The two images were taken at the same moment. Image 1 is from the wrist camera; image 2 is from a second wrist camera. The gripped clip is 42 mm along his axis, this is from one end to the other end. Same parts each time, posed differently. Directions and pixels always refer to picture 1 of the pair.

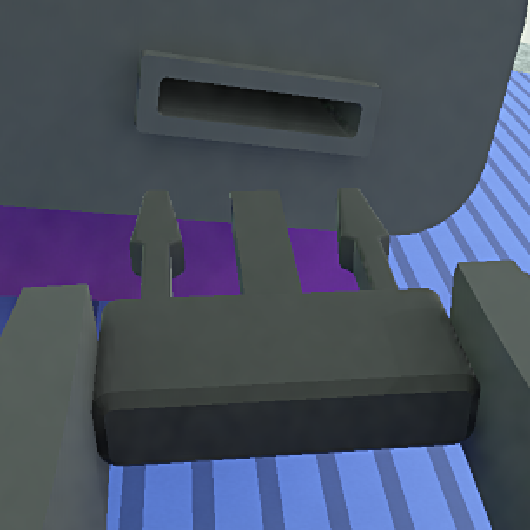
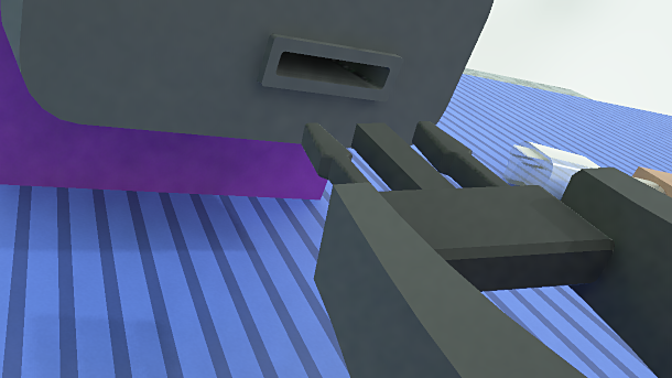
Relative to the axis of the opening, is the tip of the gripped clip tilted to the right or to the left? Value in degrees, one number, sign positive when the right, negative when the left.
8

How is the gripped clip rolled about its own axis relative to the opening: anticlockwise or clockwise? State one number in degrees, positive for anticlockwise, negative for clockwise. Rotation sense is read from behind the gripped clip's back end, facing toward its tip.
10

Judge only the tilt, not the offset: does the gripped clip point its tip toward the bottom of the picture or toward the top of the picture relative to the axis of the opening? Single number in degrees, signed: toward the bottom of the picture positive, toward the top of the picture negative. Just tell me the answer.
-1

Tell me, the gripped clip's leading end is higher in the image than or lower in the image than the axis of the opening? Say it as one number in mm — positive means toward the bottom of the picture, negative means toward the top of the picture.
3.1
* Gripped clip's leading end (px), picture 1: (254, 207)
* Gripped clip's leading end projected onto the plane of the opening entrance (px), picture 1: (215, 137)

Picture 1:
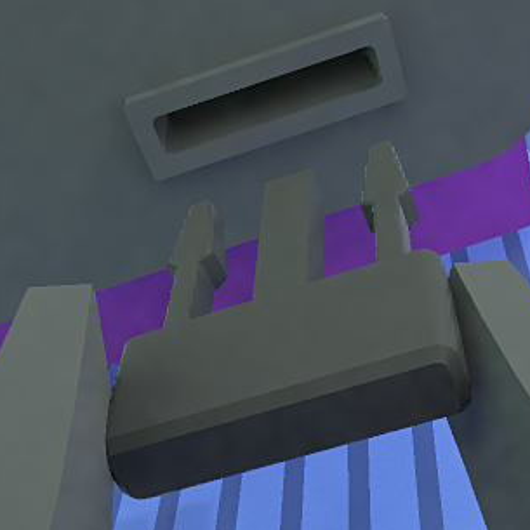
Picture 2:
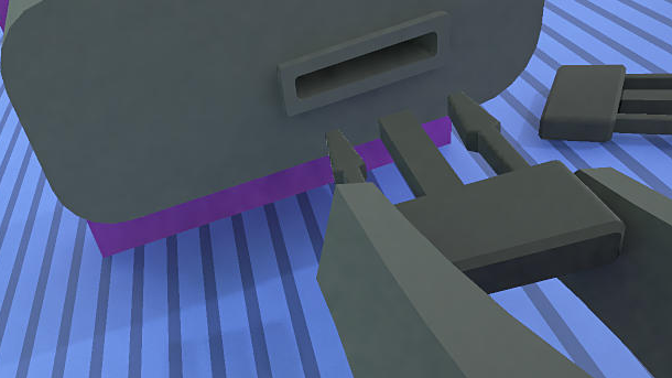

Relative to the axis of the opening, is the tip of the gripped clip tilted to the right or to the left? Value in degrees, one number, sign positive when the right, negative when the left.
8

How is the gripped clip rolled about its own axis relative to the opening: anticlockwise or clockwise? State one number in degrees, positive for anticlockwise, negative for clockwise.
3

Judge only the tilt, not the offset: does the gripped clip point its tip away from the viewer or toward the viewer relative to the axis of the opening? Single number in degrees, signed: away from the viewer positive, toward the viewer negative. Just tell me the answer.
-2

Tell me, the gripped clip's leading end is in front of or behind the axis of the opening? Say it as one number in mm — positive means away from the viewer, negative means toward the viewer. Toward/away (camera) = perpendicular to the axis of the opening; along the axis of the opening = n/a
6.8
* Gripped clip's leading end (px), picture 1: (294, 190)
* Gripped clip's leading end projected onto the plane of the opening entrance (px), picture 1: (285, 154)
